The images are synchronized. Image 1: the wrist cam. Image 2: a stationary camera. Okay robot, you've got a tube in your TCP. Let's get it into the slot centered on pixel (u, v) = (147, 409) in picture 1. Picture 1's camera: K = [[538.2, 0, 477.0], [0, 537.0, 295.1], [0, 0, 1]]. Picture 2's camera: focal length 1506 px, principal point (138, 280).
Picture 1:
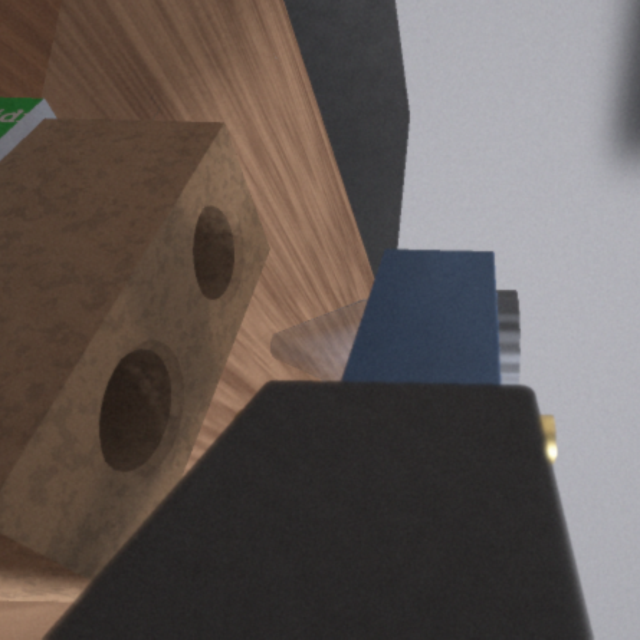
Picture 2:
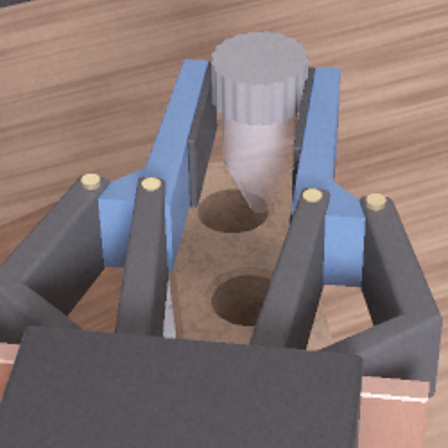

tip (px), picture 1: (274, 345)
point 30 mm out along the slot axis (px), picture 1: (312, 412)
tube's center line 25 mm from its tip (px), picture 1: (392, 348)
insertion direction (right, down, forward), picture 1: [-1.00, -0.02, -0.01]
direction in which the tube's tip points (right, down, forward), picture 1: [-1.00, -0.02, -0.01]
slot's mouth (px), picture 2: (249, 295)
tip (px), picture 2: (259, 207)
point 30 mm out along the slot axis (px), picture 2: (248, 214)
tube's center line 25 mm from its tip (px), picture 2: (259, 137)
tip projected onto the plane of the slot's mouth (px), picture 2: (259, 252)
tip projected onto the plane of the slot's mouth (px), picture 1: (195, 344)

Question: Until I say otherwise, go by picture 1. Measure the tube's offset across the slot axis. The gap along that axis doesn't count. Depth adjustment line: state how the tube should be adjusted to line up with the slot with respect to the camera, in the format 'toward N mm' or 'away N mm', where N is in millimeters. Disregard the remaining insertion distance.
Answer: toward 14.7 mm

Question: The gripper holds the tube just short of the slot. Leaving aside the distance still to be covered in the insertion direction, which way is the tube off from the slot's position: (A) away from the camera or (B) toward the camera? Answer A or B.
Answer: A

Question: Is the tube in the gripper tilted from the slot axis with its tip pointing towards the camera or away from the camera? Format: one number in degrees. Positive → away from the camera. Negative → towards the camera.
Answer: 0

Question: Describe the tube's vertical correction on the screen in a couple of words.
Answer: Move it down

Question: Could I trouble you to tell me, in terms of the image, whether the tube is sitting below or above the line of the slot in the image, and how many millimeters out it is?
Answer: Above, 12.8 mm
